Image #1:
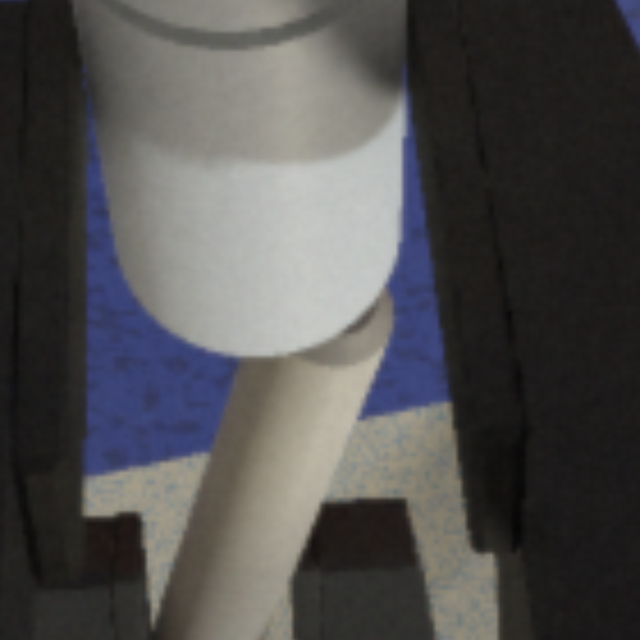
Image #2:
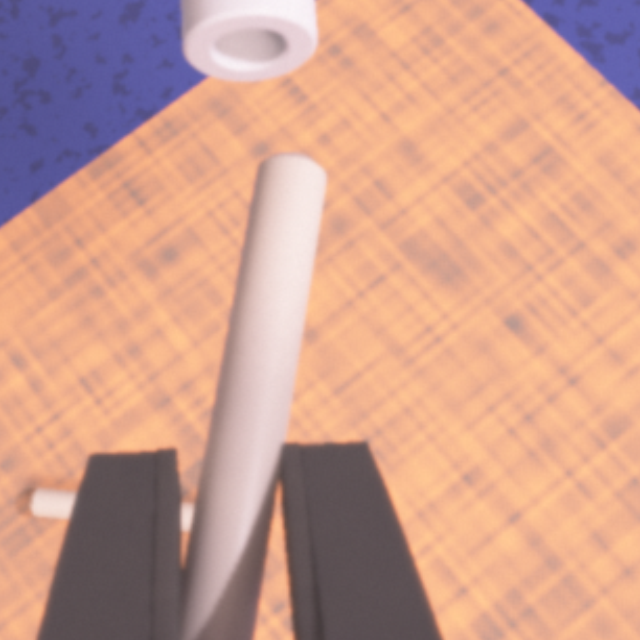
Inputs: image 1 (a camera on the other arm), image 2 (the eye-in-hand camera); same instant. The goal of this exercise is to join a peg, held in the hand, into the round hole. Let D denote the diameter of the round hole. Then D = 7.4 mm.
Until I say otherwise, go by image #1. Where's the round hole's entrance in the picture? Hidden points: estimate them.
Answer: x=257, y=225
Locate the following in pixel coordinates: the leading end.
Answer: x=333, y=295
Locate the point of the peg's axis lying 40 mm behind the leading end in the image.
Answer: x=209, y=628
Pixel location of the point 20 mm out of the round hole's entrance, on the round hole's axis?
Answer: x=269, y=396
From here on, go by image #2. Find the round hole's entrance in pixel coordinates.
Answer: x=250, y=49
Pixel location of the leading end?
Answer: x=293, y=164
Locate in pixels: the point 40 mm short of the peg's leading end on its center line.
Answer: x=224, y=565
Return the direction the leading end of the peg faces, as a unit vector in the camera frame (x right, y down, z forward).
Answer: [0.17, -0.91, 0.37]
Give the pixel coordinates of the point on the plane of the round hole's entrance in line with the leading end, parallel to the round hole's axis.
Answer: x=285, y=57
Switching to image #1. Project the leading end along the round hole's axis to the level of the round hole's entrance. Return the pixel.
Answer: x=331, y=185
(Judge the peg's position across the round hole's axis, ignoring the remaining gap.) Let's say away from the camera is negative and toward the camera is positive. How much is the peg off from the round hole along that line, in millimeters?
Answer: -2 mm
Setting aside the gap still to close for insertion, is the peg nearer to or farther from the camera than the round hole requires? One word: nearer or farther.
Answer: farther
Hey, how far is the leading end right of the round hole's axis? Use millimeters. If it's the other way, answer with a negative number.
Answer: 4
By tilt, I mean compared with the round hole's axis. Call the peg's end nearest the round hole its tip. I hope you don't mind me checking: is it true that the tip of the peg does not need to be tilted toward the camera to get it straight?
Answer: No
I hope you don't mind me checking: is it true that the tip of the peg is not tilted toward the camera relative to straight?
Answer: Yes
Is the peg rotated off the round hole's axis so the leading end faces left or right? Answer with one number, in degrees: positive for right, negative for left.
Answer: 12
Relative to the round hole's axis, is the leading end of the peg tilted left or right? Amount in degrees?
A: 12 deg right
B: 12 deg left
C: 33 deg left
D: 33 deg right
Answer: A
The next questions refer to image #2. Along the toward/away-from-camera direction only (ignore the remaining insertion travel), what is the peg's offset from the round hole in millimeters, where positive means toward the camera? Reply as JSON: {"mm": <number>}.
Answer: {"mm": -2}
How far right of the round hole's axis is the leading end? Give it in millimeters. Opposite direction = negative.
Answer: 4
